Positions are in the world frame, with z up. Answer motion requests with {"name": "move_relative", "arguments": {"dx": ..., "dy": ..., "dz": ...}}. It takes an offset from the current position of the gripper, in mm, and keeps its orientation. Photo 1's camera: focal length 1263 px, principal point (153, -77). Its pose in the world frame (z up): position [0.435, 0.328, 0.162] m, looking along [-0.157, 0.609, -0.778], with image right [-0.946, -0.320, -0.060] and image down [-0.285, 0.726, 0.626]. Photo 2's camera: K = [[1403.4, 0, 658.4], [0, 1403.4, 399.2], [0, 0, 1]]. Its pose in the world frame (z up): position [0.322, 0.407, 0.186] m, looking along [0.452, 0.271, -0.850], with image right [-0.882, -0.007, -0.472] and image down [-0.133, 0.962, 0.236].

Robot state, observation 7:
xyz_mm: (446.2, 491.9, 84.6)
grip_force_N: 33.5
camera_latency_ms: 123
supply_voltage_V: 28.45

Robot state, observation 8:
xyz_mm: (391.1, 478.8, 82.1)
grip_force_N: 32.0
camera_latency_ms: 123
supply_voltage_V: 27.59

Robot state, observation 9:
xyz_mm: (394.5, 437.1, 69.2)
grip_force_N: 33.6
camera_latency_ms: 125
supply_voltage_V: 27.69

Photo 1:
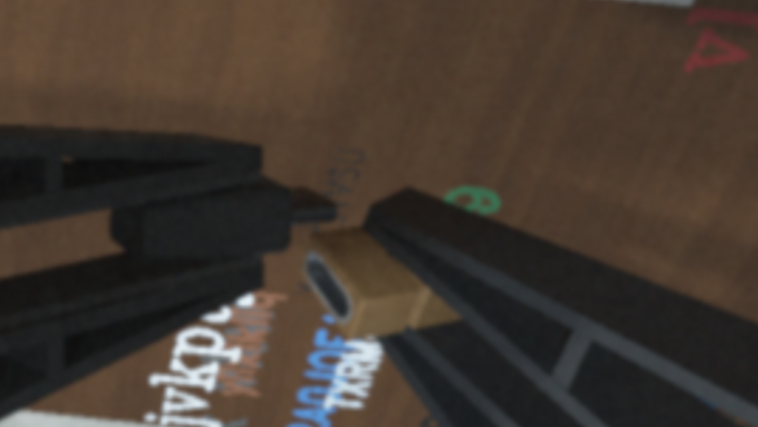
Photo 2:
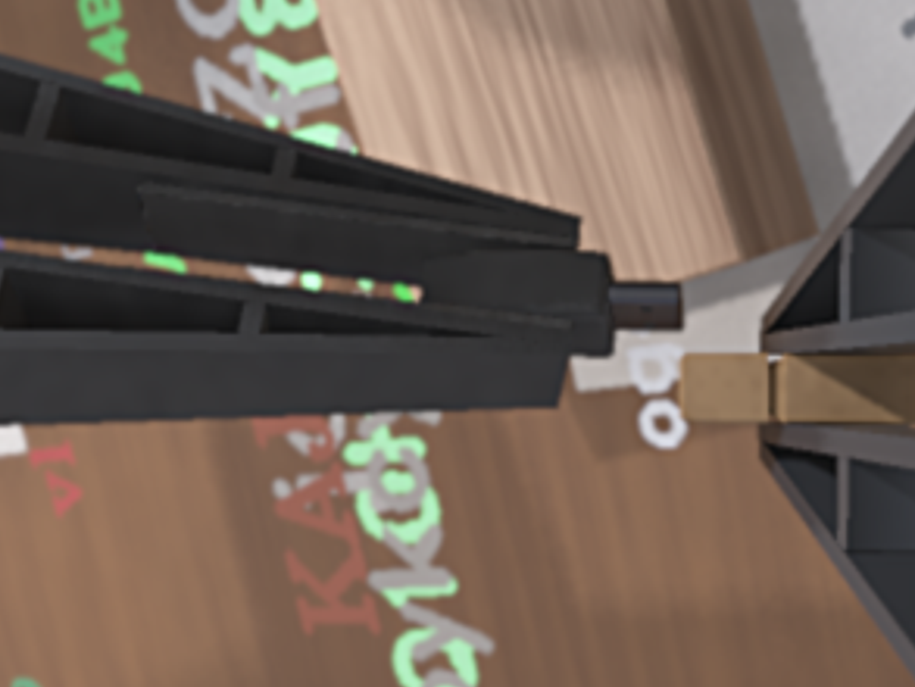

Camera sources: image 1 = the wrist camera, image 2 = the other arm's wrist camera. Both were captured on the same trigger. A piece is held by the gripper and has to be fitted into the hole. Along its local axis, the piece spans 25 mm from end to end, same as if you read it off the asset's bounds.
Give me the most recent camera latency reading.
125 ms
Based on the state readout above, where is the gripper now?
(394.5, 437.1, 69.2)
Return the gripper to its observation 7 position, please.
{"name": "move_relative", "arguments": {"dx": 51.7, "dy": 54.8, "dz": 15.4}}
